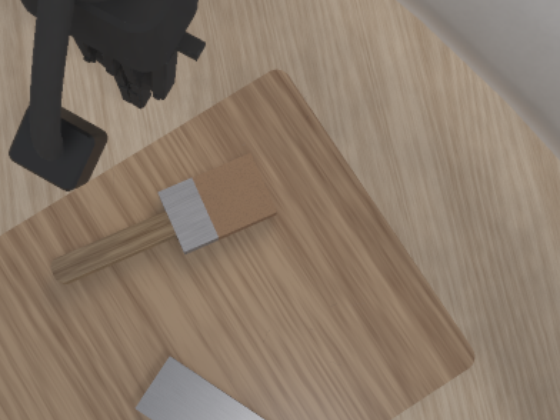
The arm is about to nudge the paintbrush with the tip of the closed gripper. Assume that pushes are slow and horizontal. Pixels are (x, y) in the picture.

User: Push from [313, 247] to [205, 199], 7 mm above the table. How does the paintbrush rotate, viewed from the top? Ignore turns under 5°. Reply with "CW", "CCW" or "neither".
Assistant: CCW
